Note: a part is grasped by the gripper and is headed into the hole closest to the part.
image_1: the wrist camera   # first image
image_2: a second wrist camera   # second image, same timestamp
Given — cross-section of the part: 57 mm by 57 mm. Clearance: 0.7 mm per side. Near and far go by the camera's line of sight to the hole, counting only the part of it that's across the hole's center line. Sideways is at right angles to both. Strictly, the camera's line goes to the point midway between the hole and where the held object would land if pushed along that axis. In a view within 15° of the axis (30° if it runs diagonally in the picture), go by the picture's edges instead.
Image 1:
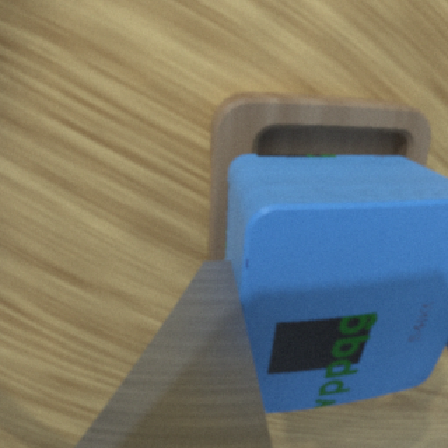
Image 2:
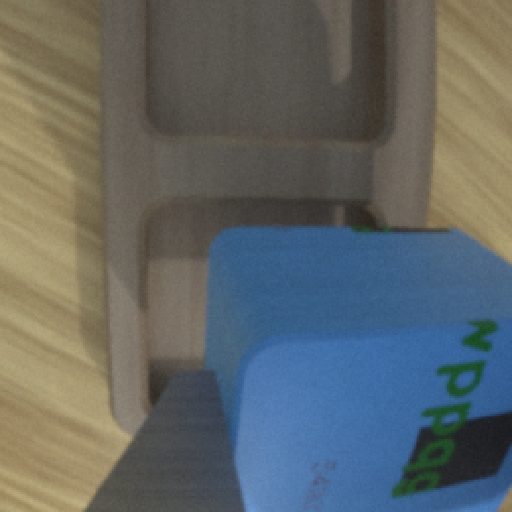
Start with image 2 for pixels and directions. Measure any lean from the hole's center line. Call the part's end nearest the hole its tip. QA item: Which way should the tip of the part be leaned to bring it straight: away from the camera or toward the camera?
The tip should be leaned 5° away from the camera.
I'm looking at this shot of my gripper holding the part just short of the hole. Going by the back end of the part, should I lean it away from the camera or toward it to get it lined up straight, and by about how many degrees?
Toward the camera, 5°
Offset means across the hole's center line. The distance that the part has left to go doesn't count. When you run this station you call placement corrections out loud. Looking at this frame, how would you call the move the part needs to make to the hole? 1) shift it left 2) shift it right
1
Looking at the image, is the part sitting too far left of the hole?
No
